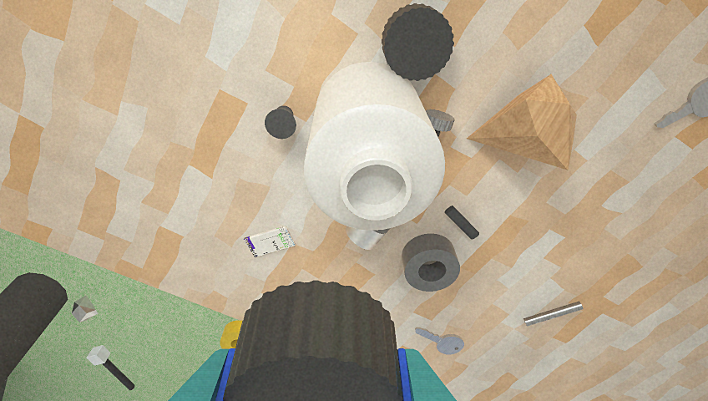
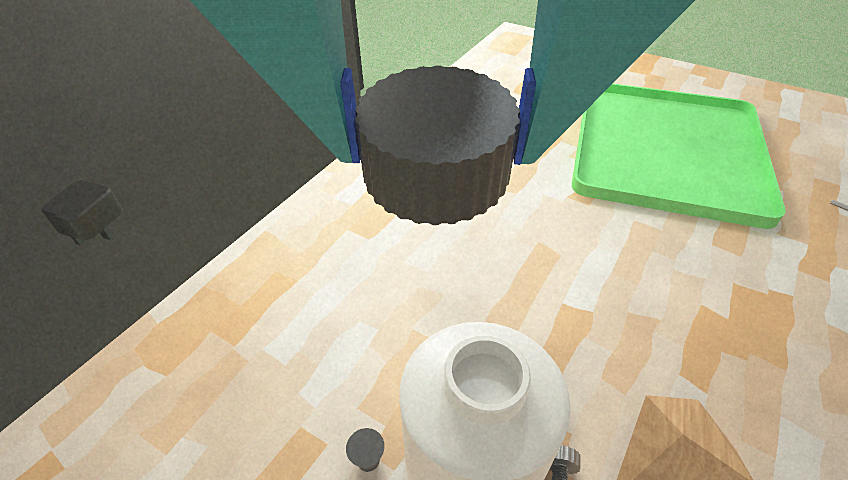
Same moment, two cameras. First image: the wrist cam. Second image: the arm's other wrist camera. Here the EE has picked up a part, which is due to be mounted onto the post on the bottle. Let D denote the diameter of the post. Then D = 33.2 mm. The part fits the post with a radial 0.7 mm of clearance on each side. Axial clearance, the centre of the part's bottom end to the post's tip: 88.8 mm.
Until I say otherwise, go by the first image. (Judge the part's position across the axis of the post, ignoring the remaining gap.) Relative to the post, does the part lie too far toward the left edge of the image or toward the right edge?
It lies too far toward the left edge.
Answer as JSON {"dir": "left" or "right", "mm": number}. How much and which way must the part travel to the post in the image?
{"dir": "right", "mm": 20}
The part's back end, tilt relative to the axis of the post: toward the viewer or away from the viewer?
away
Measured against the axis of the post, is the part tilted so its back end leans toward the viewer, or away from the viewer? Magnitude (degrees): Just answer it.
4 deg away
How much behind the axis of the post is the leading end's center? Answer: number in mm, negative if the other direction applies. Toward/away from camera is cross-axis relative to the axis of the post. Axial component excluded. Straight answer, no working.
-10
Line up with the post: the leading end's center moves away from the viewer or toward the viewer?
away
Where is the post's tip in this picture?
(376,191)
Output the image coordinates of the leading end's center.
(318,333)
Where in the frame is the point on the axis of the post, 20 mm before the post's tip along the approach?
(379,215)
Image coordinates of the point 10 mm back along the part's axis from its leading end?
(316,369)
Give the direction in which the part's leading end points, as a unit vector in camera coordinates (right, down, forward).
[0.00, -0.58, 0.81]
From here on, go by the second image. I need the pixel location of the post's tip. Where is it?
(487,370)
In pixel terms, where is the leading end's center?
(436,171)
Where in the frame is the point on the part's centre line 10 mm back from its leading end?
(436,141)
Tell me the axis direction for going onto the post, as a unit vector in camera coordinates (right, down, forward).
[0.02, 0.69, 0.72]
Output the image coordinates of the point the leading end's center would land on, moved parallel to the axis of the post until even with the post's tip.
(434,348)
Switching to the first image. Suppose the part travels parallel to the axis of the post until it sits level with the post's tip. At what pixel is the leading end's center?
(331,172)
